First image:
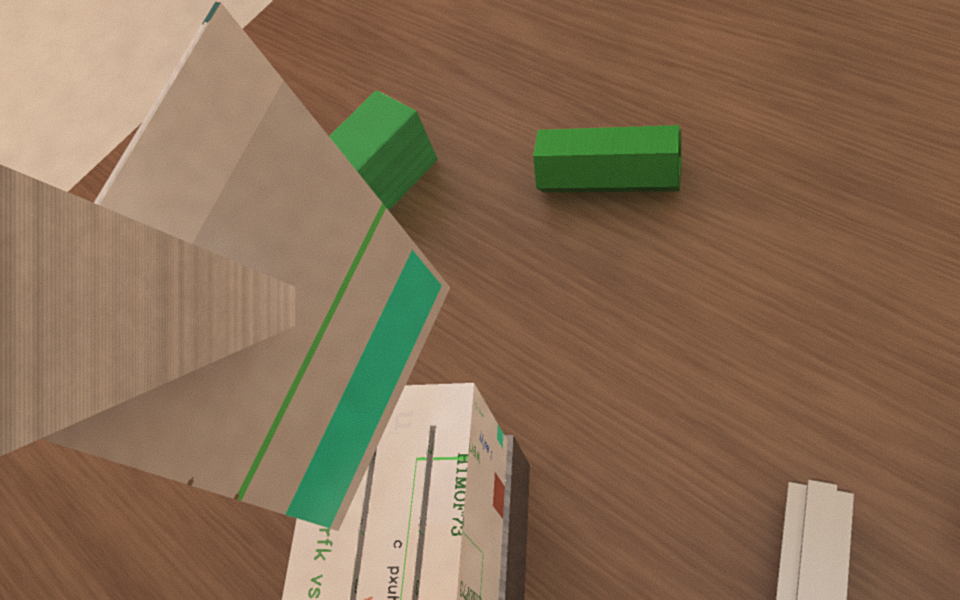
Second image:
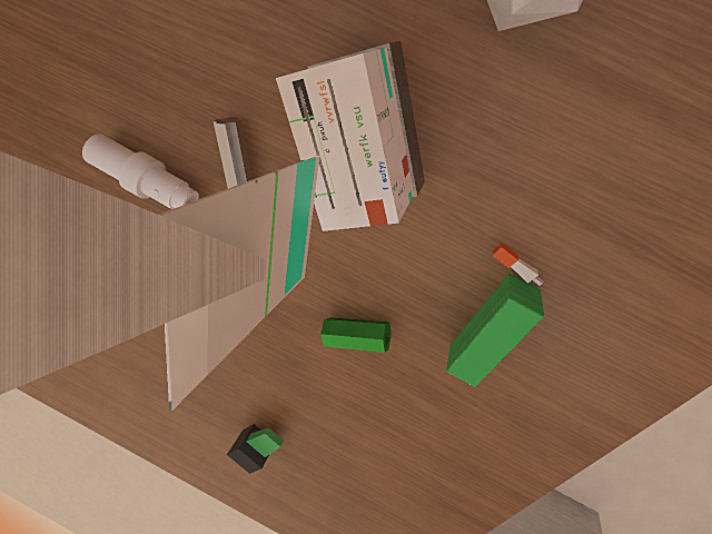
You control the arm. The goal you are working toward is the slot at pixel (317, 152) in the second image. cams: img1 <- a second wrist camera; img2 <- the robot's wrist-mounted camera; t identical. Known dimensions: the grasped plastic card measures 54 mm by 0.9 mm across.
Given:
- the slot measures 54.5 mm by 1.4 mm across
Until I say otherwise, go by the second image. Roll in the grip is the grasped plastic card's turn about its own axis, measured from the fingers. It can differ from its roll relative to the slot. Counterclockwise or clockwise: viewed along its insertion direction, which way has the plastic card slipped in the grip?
It has slipped clockwise in the grip.
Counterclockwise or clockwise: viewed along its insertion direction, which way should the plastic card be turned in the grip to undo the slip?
It should be turned counterclockwise in the grip.
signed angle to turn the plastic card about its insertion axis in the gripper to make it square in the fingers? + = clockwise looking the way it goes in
-17°
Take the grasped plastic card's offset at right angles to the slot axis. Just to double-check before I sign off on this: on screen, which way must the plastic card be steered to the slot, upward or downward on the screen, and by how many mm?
Upward, 21.6 mm
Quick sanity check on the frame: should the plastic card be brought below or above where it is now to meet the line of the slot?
Above
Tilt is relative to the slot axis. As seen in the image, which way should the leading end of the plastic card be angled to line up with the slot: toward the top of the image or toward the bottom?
top
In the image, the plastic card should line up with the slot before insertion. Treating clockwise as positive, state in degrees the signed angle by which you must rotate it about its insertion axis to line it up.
-22°
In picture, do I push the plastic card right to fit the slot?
No
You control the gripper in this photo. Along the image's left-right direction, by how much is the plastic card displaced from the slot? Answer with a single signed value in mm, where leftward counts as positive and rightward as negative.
-5.9 mm
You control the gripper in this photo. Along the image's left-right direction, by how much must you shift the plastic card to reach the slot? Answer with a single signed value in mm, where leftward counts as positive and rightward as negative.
+5.9 mm
